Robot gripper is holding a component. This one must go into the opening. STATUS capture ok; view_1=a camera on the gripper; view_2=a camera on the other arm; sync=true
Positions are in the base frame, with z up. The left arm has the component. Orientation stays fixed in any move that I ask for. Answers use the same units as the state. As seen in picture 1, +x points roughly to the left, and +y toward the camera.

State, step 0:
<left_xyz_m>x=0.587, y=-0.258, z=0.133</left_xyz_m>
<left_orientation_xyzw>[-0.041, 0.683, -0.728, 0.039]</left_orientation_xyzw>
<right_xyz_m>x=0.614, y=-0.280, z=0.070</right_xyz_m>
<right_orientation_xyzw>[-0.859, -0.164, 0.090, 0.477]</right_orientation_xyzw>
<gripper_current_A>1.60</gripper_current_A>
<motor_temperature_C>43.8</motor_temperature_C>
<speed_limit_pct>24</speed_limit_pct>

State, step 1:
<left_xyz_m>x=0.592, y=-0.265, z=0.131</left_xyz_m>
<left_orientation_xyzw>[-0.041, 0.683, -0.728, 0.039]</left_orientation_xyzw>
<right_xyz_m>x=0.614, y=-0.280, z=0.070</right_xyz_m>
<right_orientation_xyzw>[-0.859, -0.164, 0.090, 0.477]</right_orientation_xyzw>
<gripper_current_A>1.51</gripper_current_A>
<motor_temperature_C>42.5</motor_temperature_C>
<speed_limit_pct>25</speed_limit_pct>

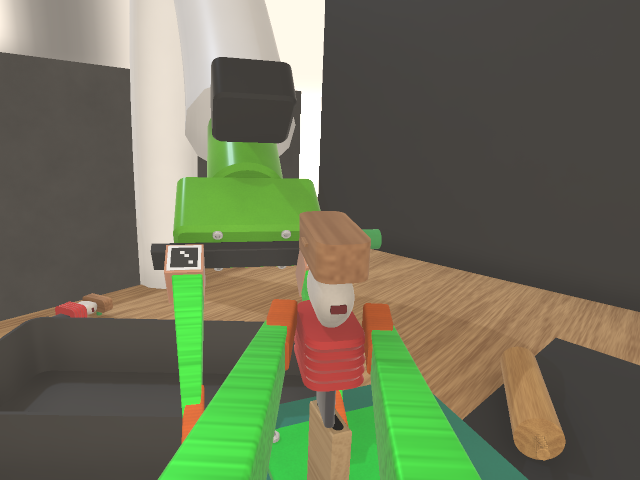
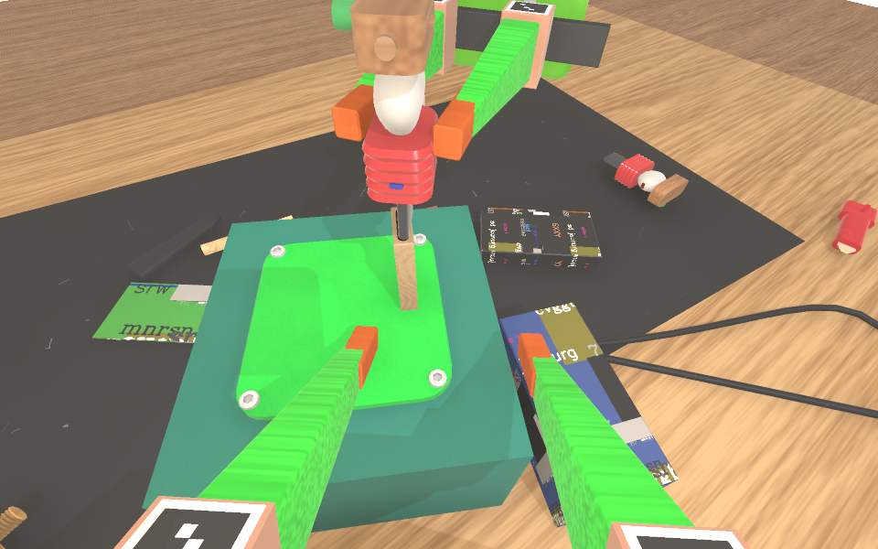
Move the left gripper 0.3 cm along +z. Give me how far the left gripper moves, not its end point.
x=0.000, y=0.000, z=0.003
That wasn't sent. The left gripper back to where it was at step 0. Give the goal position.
x=0.587, y=-0.258, z=0.133
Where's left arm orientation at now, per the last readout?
[-0.041, 0.683, -0.728, 0.039]
